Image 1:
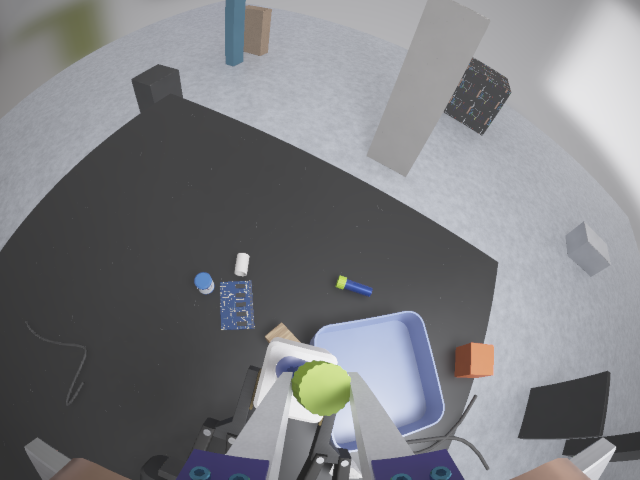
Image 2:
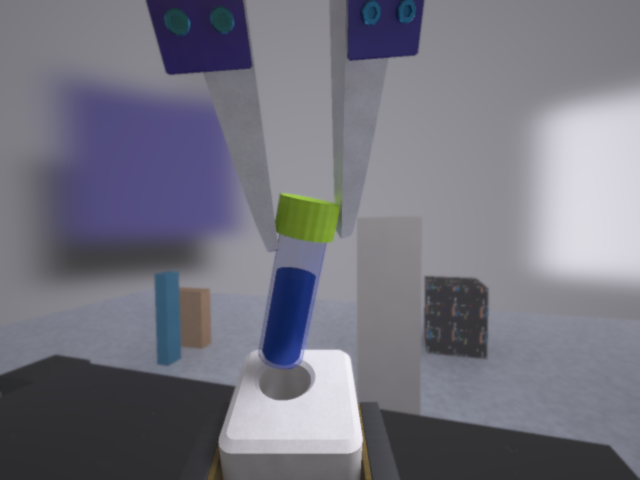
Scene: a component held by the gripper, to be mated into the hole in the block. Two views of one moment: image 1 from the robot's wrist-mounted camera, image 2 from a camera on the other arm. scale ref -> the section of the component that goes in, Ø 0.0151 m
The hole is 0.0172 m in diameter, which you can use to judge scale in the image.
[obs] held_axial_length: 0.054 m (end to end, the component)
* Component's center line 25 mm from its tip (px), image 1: [302, 377]
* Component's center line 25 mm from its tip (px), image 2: [293, 287]
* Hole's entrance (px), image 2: [285, 376]
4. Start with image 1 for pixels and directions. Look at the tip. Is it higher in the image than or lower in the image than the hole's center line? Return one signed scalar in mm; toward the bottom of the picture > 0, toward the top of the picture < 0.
-4.2
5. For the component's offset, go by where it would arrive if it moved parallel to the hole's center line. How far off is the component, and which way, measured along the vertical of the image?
4.2 mm toward the top
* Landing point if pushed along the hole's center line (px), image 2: [280, 368]
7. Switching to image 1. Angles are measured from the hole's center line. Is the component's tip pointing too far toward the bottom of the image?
Yes
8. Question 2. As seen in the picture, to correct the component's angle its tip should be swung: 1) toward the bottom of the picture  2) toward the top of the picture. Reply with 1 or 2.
2
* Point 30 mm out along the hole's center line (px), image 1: [292, 390]
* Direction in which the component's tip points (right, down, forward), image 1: [-0.33, 0.32, 0.89]
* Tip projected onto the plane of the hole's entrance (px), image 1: [289, 368]
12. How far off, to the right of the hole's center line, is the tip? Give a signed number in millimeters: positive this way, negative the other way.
-0.8
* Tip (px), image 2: [280, 357]
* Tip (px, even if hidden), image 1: [289, 370]
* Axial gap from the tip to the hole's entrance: 4.6 mm
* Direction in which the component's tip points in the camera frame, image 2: [-0.19, 0.96, 0.18]
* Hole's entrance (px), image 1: [291, 375]
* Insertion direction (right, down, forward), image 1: [-0.12, 0.27, 0.95]
